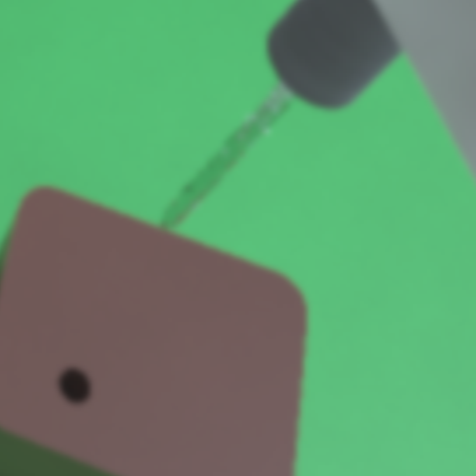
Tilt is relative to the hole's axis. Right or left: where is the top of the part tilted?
right
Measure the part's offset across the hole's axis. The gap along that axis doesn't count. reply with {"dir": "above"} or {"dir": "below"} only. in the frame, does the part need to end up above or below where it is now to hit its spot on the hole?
{"dir": "below"}
